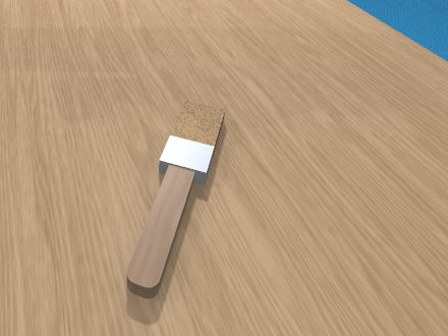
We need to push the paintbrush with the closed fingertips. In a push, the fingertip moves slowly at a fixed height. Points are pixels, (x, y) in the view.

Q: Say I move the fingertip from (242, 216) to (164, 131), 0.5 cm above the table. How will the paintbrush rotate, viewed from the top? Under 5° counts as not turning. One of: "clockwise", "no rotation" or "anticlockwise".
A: anticlockwise
